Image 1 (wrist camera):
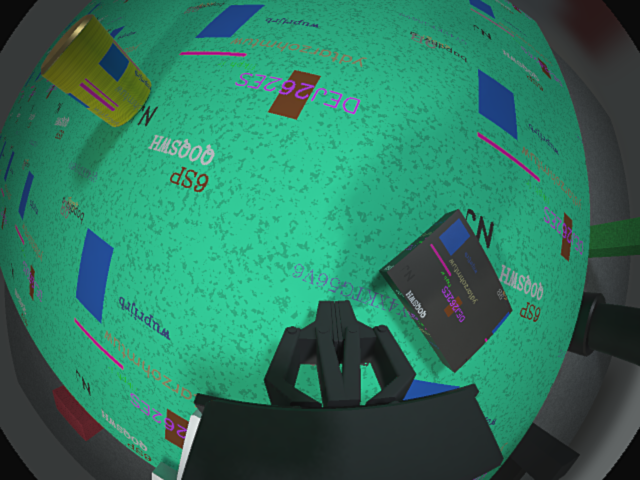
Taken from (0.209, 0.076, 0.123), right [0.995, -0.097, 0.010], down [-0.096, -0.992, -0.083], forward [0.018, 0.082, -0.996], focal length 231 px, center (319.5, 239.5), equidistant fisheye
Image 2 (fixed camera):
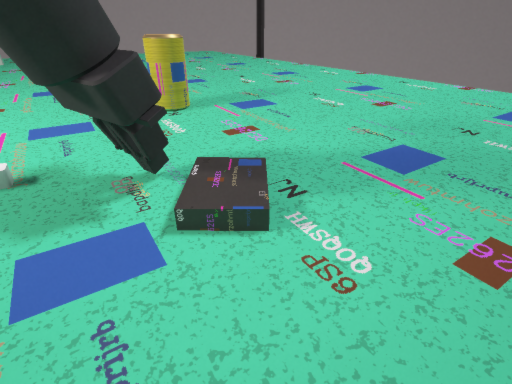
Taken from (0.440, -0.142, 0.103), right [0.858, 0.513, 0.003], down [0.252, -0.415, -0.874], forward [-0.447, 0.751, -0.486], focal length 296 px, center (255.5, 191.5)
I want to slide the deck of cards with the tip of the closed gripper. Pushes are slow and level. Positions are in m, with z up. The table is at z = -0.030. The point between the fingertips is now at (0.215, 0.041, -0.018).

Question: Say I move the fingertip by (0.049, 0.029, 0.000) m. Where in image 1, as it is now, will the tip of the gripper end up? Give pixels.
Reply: (404, 258)

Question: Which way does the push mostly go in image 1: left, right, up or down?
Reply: right

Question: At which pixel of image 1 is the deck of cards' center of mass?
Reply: (454, 293)

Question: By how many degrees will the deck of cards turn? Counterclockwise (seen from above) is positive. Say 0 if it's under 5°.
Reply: -21
